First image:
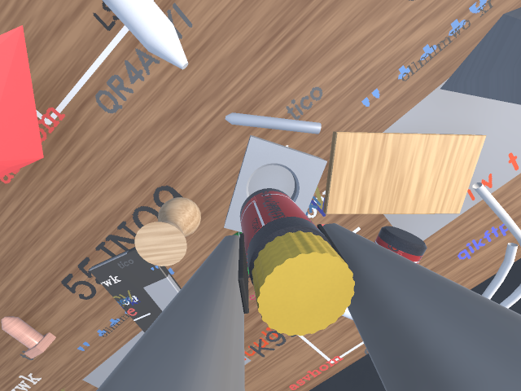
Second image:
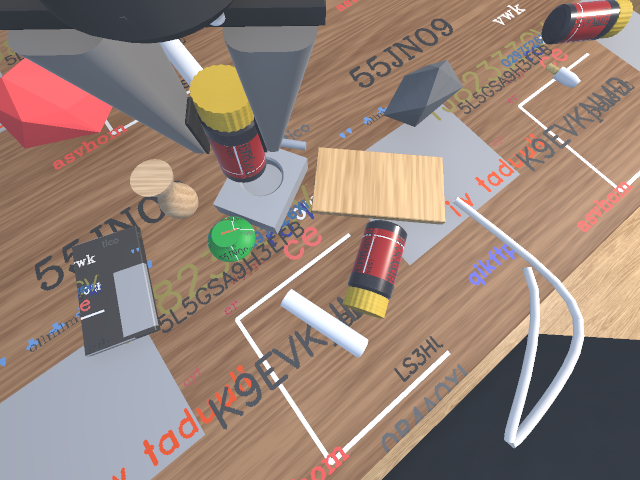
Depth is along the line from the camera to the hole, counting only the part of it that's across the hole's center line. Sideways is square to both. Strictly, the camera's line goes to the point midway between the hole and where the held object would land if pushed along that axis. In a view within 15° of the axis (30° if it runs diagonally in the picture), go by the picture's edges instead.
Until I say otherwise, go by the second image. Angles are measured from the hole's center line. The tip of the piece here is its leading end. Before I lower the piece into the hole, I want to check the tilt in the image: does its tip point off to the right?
No
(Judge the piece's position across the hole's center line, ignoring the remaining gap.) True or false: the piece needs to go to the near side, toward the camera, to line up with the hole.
False
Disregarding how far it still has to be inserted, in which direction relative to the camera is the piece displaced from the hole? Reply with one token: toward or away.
toward
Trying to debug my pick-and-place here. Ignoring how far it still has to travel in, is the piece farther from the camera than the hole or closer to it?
Closer
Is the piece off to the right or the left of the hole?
It's off to the left.
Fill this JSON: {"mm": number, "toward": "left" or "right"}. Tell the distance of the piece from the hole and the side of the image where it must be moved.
{"mm": 7.8, "toward": "right"}
